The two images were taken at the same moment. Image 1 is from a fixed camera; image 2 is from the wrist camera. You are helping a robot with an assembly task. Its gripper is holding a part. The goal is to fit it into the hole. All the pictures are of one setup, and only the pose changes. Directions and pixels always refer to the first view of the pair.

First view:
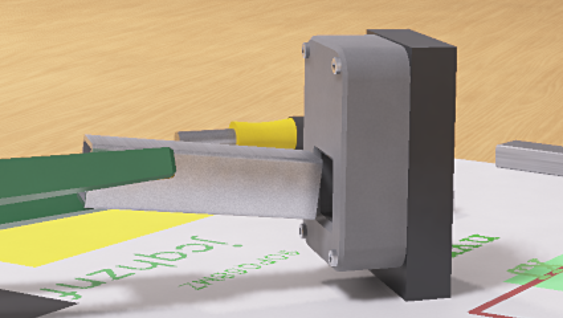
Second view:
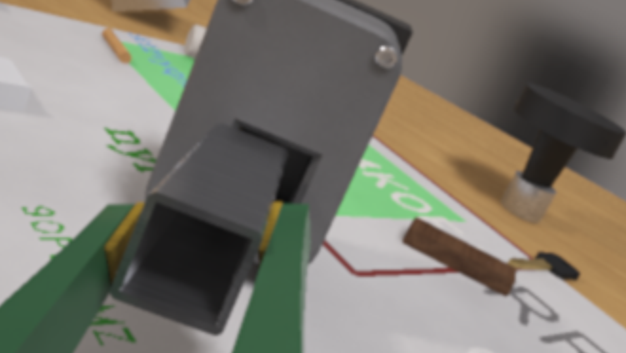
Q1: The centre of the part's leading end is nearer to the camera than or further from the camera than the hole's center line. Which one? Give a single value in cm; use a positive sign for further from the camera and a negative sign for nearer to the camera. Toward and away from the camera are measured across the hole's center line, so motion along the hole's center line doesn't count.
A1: 0.59
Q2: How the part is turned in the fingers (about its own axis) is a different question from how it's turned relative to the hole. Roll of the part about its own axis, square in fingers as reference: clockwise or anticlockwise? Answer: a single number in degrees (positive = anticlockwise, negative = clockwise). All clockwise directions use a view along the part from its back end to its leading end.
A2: -24
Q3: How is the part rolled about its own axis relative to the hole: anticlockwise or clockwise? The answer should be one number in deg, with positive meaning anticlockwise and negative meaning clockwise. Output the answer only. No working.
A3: 0
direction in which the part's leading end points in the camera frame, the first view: [0.88, 0.10, 0.46]

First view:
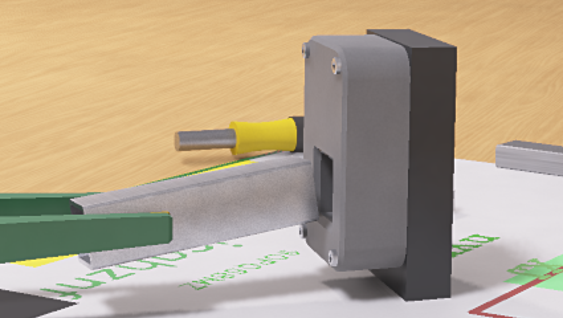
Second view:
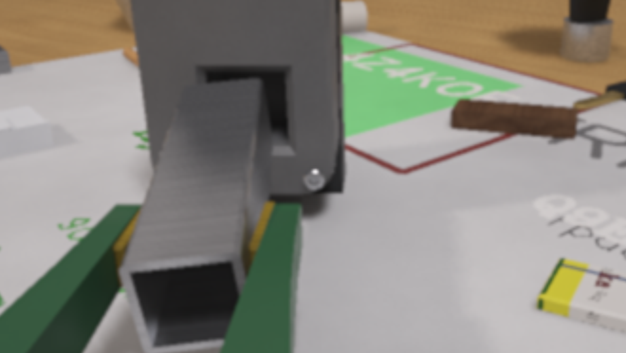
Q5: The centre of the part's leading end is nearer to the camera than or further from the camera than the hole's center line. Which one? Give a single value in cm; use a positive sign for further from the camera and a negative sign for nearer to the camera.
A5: 0.35
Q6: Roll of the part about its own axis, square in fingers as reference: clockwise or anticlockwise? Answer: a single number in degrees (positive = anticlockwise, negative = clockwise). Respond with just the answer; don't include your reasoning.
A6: 4
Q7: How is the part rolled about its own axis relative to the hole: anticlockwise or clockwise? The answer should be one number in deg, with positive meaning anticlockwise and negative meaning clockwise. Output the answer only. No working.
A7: 4
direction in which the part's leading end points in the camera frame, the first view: [0.84, -0.15, 0.52]

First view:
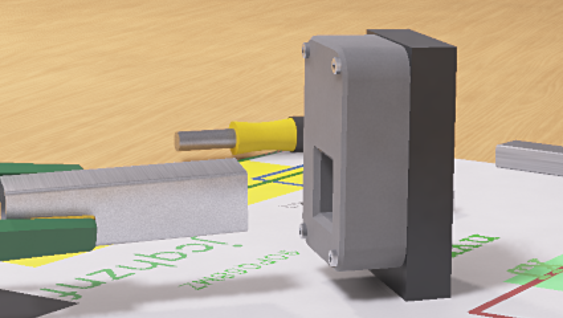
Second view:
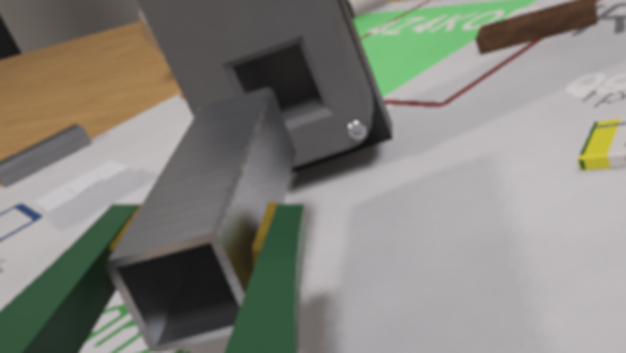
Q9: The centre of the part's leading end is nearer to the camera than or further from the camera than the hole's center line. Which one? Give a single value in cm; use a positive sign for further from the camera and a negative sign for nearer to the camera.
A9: 0.58
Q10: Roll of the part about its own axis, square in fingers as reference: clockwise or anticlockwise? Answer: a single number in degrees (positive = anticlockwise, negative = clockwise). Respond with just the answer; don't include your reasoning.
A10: 16
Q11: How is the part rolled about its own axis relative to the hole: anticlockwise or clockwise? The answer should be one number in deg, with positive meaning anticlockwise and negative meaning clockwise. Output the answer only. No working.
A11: -4
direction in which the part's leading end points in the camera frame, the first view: [0.89, -0.05, 0.45]

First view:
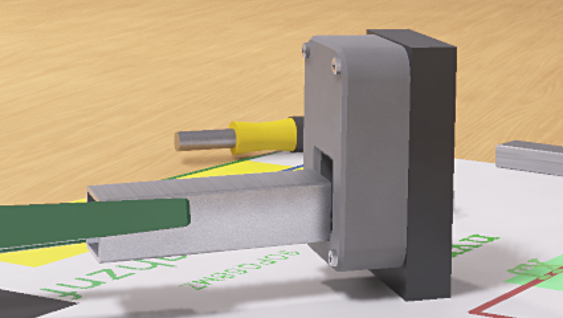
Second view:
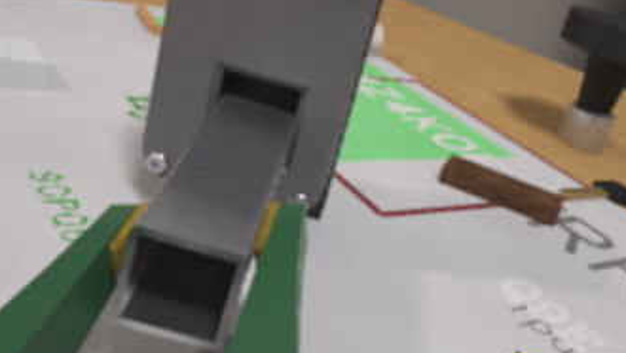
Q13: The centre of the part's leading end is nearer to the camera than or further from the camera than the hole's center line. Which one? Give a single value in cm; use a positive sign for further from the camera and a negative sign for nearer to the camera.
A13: -0.01
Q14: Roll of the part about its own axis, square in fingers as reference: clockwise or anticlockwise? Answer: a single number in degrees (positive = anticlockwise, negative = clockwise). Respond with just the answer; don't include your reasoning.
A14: -19
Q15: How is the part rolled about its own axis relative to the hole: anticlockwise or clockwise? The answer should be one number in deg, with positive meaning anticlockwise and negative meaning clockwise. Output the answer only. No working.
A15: -3
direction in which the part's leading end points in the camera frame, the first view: [0.86, -0.03, 0.51]

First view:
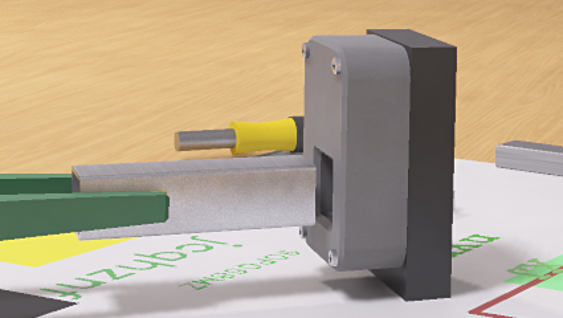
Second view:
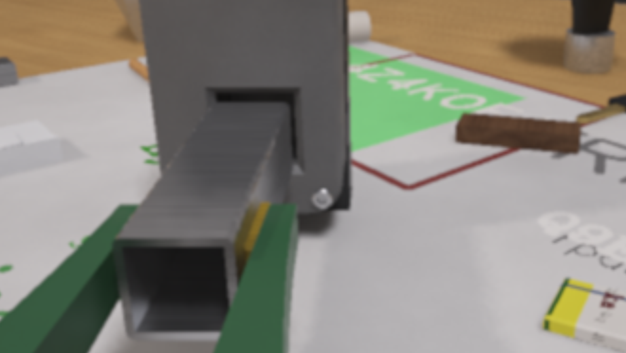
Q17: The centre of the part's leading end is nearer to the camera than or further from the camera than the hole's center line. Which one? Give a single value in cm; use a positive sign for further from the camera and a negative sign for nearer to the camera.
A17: 0.00
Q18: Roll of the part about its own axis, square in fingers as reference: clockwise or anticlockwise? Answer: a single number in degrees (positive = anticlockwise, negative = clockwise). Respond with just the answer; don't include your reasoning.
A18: 0
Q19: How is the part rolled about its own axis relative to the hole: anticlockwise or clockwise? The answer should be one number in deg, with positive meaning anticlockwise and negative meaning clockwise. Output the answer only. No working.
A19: 0
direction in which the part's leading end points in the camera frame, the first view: [0.89, -0.01, 0.45]

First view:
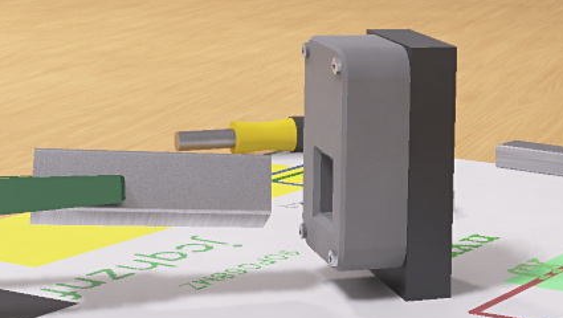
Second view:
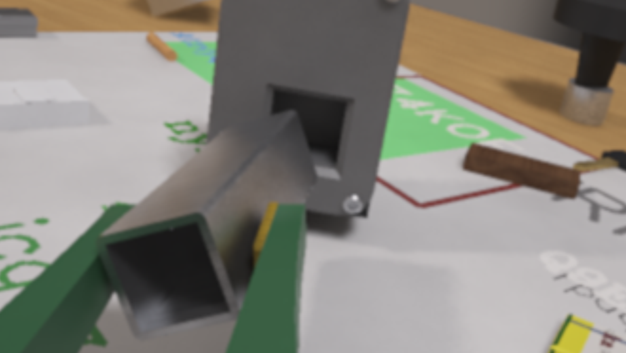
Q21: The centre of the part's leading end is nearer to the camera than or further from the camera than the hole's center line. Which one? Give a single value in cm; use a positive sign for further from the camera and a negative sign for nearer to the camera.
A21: 0.68
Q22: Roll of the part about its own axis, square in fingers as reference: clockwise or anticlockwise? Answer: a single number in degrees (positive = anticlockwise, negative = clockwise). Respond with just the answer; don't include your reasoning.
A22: 16
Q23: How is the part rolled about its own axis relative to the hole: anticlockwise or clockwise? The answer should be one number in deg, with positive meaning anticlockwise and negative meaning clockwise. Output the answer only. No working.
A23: 27
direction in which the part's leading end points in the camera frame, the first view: [0.93, 0.06, 0.37]
